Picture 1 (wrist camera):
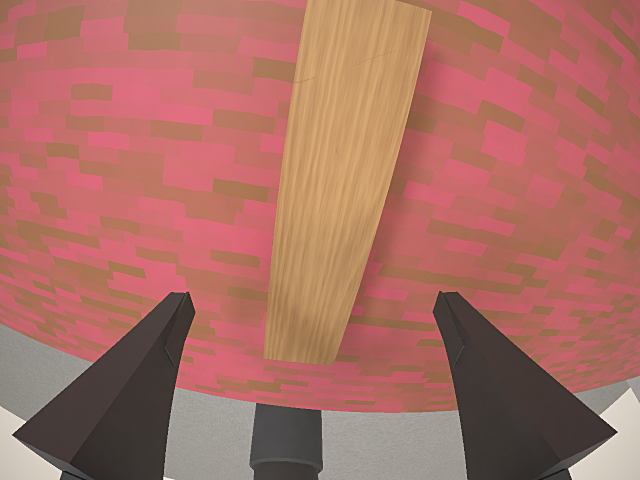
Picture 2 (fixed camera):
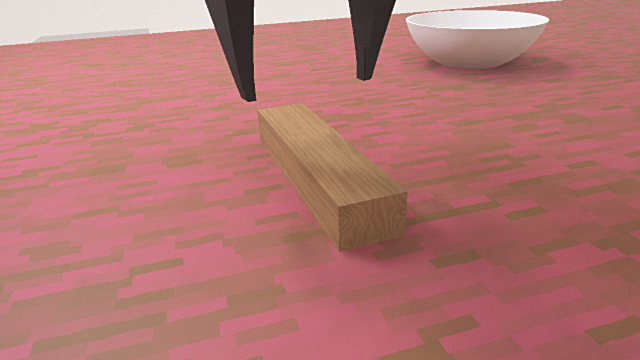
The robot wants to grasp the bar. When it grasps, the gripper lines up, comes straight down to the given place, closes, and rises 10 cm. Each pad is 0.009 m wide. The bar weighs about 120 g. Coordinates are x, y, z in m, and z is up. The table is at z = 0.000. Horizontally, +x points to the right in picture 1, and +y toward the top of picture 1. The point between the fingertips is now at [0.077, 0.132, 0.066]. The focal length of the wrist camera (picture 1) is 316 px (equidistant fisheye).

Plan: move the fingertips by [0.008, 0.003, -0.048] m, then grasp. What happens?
It's held firmly, and lifts cleanly.

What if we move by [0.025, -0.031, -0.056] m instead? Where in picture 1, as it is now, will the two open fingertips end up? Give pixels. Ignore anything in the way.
[288, 269] and [435, 268]

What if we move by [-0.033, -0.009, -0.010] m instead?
[130, 297] and [330, 304]

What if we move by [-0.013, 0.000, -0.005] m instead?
[162, 290] and [393, 292]

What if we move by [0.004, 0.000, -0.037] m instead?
[229, 238] and [417, 238]
